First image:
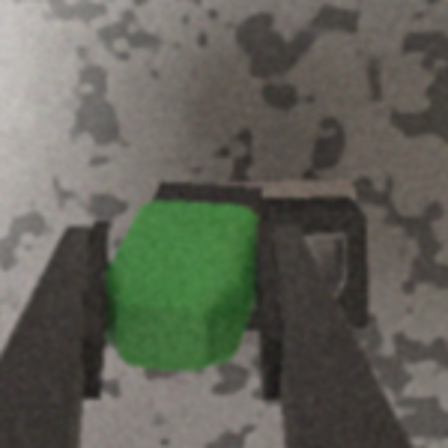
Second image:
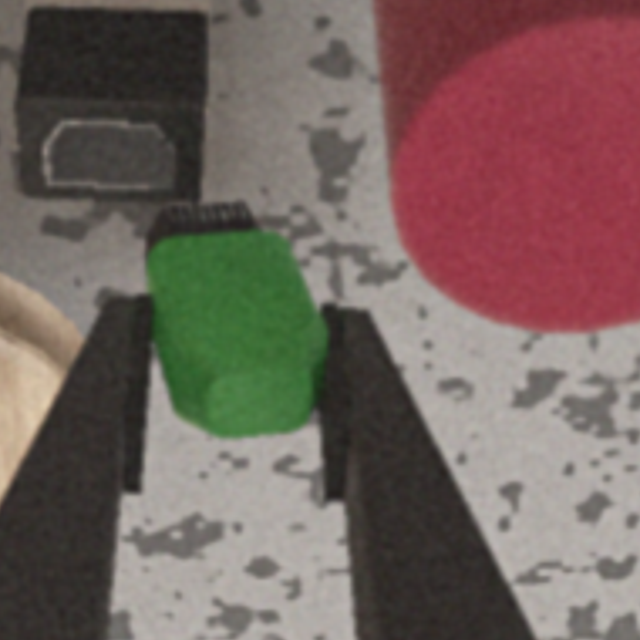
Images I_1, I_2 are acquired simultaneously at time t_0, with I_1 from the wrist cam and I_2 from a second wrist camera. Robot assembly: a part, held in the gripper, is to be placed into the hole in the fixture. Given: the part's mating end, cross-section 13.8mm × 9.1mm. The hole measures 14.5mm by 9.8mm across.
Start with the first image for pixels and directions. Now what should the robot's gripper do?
Swing the part's back end 11° right and 17° up in the image, pivoting on its leading end. Move the part 11.1 mm right and 8.9 mm down in the image. Then slide it straight in.
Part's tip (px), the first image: (212, 213)
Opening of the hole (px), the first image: (291, 272)
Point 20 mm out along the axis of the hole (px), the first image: (303, 303)
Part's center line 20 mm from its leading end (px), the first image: (183, 283)
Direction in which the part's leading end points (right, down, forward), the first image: [0.20, -0.44, 0.88]
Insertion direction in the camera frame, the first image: [0.00, -0.16, 0.99]
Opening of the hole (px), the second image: (110, 155)
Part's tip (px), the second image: (202, 235)
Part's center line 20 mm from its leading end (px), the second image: (235, 330)
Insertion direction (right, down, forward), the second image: [0.02, -0.77, 0.64]
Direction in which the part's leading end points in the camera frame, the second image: [-0.19, -0.55, 0.82]
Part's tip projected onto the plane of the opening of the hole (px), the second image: (203, 212)
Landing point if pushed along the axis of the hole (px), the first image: (211, 209)
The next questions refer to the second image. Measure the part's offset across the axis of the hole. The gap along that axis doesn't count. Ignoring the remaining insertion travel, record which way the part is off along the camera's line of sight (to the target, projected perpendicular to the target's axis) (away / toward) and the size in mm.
Away, 8.5 mm
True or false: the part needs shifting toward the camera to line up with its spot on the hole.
True
